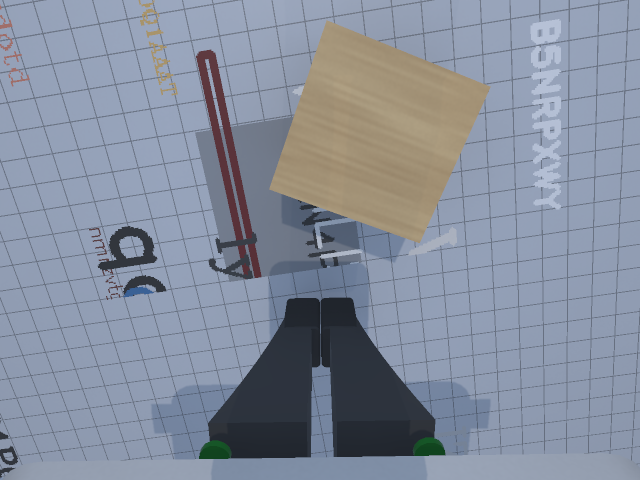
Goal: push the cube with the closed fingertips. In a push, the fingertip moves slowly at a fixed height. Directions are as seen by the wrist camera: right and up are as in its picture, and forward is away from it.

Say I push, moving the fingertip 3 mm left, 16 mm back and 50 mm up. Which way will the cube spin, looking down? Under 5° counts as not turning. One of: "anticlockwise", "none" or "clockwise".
clockwise

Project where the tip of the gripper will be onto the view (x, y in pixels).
(310, 150)

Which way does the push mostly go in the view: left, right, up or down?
up

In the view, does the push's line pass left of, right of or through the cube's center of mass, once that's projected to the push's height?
Left of it
